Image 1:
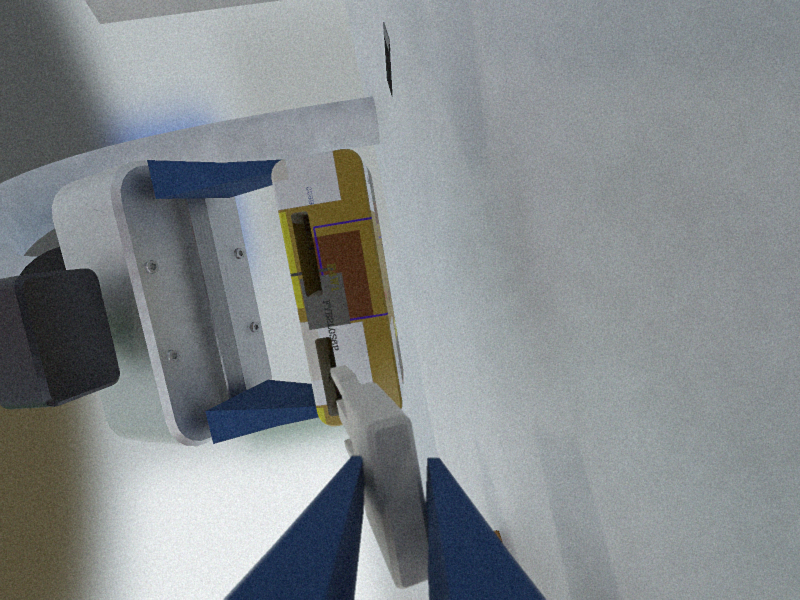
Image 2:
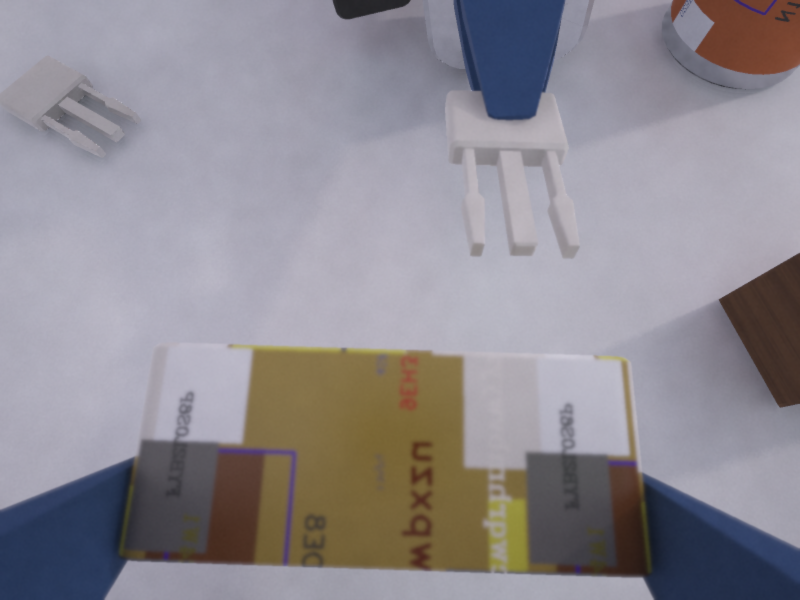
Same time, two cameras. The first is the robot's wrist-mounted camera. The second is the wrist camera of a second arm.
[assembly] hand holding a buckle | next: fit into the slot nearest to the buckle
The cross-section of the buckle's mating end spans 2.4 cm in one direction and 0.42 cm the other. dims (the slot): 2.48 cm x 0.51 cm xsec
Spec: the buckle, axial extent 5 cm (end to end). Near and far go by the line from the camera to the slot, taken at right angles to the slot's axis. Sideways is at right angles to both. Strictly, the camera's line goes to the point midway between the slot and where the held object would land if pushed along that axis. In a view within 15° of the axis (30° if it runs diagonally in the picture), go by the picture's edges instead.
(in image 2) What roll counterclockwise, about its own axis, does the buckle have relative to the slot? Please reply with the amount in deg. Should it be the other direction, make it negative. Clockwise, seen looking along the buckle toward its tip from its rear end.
0
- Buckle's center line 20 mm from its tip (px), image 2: (512, 182)
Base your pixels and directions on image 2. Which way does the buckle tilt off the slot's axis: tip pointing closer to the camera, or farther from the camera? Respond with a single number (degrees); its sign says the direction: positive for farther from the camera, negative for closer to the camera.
-17
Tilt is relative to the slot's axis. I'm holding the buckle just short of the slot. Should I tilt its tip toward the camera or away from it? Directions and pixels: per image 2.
Away from the camera.
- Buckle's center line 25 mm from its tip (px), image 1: (367, 443)
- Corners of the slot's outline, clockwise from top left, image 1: (314, 339), (330, 336), (345, 414), (329, 416)
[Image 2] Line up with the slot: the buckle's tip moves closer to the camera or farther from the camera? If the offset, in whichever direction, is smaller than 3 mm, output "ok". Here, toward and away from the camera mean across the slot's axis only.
Closer
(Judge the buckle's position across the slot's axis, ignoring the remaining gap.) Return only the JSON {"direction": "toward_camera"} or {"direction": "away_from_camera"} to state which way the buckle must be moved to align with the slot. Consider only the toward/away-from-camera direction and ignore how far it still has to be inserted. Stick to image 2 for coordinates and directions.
{"direction": "toward_camera"}
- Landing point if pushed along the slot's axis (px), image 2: (529, 365)
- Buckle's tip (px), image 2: (524, 251)
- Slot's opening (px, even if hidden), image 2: (532, 358)
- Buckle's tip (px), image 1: (345, 407)
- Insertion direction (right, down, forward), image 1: [0.03, -0.15, 0.99]
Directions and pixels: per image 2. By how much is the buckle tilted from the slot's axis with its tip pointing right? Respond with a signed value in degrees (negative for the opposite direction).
6
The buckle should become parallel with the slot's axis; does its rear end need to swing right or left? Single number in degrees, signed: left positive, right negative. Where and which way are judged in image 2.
-6
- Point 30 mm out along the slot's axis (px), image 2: (525, 203)
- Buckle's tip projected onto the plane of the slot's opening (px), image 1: (355, 378)
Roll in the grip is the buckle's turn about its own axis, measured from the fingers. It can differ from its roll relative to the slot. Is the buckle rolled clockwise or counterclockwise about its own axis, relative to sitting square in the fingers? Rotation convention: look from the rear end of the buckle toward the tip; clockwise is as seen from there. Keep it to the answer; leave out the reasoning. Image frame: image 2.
Counterclockwise
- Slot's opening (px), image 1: (330, 377)
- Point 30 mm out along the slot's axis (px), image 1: (309, 415)
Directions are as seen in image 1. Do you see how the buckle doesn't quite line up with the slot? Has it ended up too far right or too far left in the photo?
It's ended up too far right.
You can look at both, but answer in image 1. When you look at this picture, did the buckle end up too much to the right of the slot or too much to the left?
right
